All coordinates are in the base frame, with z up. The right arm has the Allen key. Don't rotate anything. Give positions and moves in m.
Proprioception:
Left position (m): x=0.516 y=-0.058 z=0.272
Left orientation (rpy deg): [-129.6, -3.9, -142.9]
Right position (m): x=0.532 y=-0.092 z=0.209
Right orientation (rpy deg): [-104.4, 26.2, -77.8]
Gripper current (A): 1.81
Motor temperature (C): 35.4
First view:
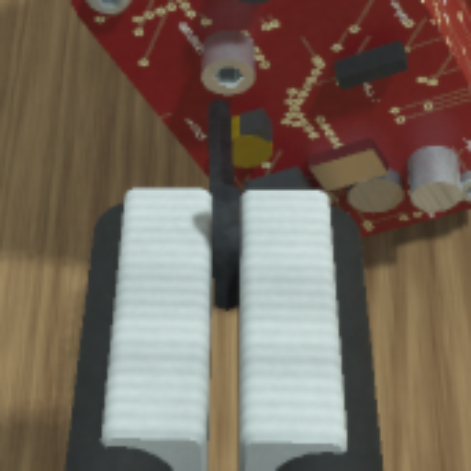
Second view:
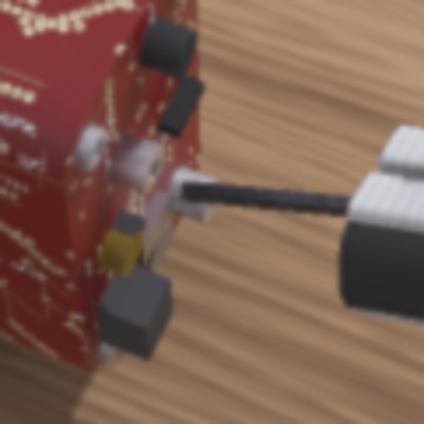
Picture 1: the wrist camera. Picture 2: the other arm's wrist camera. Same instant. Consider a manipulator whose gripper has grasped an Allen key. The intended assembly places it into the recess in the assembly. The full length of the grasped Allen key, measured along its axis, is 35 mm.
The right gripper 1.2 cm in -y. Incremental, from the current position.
x=0.000 y=-0.012 z=0.000
